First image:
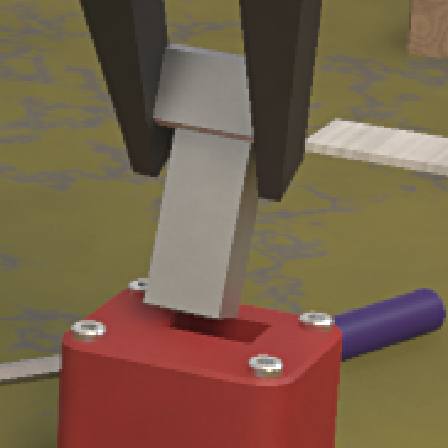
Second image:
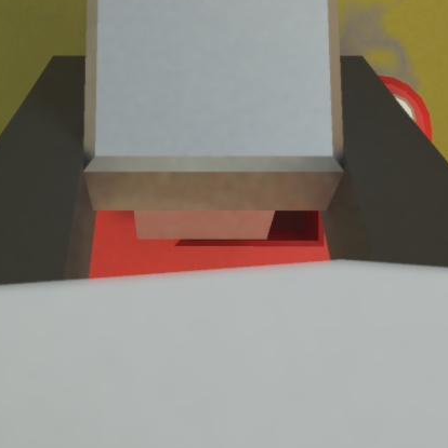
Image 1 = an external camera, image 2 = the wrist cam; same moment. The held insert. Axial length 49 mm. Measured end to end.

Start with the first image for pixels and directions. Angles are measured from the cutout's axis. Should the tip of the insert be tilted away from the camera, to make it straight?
Yes

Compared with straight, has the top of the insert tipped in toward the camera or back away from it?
It has tipped 15.5 degrees back away from the camera.

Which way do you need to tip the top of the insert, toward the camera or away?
toward

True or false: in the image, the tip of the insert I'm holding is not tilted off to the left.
False

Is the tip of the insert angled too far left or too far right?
Too far left

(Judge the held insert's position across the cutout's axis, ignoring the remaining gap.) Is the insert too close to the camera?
No.

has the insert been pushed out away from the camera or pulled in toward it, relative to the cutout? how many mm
pushed out away from the camera, 1.5 mm

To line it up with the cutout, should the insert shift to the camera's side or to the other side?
the camera's side

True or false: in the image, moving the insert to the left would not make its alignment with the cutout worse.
False
